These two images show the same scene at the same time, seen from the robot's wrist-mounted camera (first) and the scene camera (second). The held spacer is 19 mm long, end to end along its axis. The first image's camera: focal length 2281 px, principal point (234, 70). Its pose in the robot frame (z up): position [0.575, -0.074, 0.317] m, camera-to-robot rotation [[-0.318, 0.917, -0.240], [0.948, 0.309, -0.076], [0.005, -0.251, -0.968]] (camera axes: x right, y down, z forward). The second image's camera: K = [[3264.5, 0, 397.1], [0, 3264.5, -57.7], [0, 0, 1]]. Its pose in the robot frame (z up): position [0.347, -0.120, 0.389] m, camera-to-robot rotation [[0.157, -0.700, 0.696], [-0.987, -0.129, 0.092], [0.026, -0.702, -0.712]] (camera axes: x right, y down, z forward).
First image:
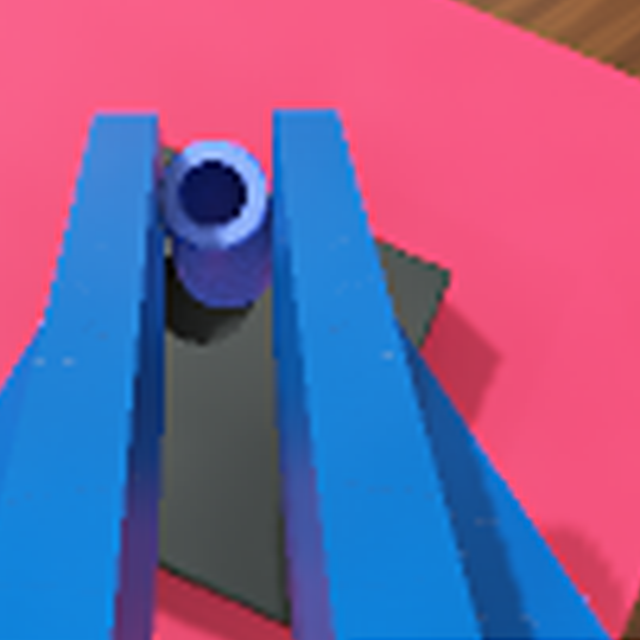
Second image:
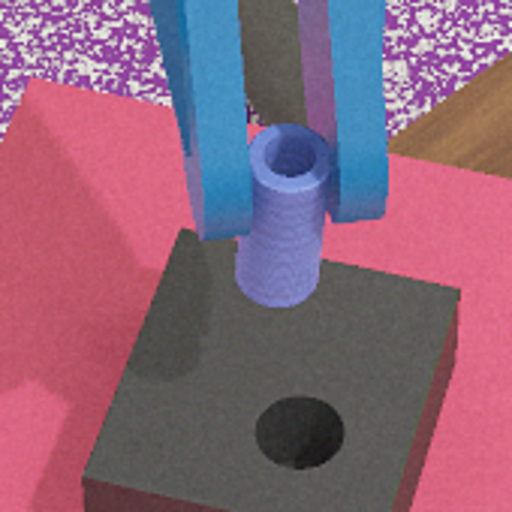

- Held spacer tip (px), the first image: (227, 257)
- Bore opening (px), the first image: (202, 292)
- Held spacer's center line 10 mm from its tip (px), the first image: (220, 225)
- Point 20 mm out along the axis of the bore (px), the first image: (200, 253)
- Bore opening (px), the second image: (299, 432)
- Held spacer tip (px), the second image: (276, 273)
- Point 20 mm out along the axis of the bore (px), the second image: (300, 312)
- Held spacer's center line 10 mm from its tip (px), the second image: (283, 212)
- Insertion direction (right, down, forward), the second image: [-0.03, 0.70, 0.71]
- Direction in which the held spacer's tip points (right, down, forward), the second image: [-0.09, 0.66, 0.75]
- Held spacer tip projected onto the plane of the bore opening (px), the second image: (277, 425)
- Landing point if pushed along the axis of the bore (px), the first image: (226, 306)
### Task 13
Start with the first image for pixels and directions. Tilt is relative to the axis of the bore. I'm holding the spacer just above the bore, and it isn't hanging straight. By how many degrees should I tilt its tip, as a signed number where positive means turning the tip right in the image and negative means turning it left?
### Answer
-3°
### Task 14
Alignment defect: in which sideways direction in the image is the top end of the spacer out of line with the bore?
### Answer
Left
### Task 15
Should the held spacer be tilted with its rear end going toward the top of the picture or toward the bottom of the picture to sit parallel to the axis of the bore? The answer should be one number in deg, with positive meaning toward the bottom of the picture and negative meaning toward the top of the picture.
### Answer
4
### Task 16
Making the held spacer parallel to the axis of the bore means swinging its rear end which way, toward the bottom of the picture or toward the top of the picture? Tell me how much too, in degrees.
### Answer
4° down
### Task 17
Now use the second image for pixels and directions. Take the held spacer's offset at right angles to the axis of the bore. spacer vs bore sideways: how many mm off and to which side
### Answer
2.4 mm, left
